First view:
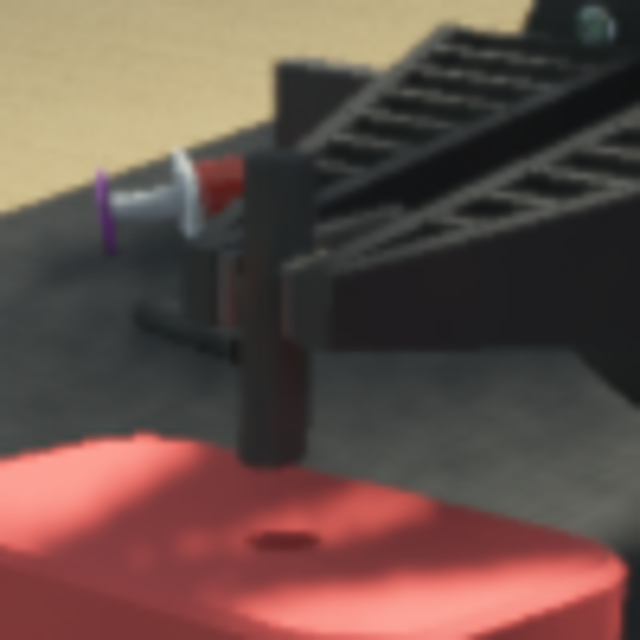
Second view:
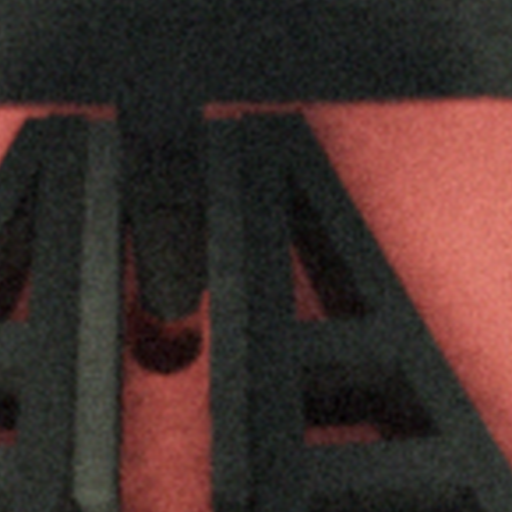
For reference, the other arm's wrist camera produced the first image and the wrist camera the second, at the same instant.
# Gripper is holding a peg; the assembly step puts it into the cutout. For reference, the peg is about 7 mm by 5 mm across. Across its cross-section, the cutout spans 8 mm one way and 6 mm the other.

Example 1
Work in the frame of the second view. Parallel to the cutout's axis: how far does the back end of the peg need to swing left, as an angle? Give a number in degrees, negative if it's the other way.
-1
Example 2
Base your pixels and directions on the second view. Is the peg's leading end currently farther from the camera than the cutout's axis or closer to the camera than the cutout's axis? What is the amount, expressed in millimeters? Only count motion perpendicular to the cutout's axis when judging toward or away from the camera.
Farther, 1.1 mm
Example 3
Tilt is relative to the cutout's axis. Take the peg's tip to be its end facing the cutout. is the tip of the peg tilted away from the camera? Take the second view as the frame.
no
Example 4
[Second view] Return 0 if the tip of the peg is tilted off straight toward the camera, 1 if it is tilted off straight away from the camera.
0
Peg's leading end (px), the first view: (272, 461)
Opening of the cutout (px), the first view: (282, 540)
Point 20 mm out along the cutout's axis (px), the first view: (290, 321)
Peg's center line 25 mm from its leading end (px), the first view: (280, 178)
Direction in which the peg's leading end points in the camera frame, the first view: [-0.03, 0.90, 0.43]
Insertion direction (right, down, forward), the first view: [-0.04, 0.92, 0.40]
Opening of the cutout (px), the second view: (165, 328)
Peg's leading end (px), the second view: (171, 279)
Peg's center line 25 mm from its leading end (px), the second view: (160, 101)
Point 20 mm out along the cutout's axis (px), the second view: (160, 223)
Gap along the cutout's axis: 7.5 mm
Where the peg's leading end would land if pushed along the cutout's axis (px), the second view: (172, 315)
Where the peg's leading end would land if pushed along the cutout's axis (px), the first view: (270, 541)
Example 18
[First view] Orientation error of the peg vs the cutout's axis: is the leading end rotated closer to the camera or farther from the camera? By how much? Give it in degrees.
Farther, 2 deg
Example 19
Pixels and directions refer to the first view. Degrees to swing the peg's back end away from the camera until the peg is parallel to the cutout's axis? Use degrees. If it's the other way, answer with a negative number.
2
